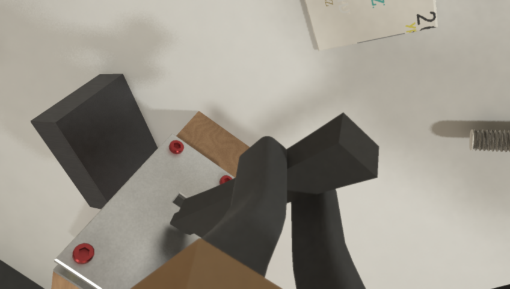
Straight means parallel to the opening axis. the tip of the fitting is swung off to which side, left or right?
left
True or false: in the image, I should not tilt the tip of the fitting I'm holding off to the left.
True
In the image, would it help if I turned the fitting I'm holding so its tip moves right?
Yes
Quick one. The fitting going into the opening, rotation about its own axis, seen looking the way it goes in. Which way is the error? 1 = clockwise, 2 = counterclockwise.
2
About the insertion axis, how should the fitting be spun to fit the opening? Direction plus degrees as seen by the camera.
CW 10°
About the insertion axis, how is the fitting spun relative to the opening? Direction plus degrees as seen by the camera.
CCW 10°
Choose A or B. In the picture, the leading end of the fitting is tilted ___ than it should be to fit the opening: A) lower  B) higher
B
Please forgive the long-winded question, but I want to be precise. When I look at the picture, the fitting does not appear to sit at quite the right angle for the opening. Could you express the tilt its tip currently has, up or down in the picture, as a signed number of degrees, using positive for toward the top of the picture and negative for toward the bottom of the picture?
+7°
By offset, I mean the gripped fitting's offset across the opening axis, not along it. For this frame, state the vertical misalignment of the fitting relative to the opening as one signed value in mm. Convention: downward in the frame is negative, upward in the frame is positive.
-10 mm
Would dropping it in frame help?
No
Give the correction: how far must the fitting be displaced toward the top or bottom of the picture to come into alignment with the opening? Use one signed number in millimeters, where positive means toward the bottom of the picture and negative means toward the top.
-10 mm
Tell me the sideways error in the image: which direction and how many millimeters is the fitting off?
Left, 2 mm
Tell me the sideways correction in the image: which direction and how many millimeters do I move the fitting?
Right, 2 mm
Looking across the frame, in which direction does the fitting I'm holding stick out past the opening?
To the left.
